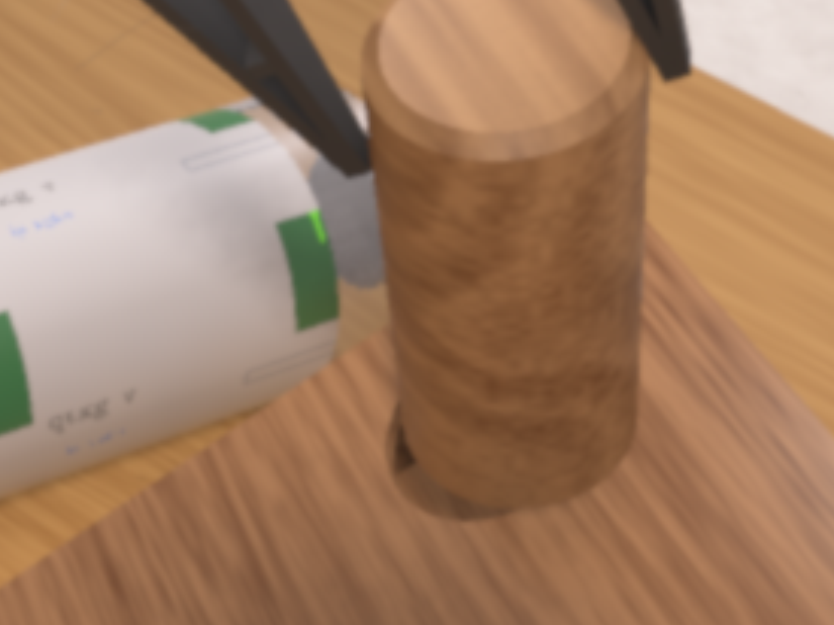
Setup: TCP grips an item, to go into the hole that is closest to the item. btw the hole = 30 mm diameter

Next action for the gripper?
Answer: Swing the item's rear end 17° to the left and 11° away from the viewer, pivoting on its tip. Shift the item 3.0 mm to the left and 7.1 mm away from the viewer. Then guide it straight in.
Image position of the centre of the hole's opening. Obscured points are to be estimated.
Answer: (490, 422)
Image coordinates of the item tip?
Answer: (518, 420)
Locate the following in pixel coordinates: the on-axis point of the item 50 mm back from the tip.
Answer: (507, 169)
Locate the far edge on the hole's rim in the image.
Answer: (441, 355)
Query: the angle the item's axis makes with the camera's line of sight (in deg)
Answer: 33°
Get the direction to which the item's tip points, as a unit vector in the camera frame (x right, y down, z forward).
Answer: [0.25, 0.56, 0.79]
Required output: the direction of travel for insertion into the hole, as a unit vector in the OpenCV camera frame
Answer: [0.56, 0.54, 0.63]
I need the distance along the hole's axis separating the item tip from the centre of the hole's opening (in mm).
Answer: 5.6 mm
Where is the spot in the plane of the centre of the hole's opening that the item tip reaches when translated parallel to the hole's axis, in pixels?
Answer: (535, 443)
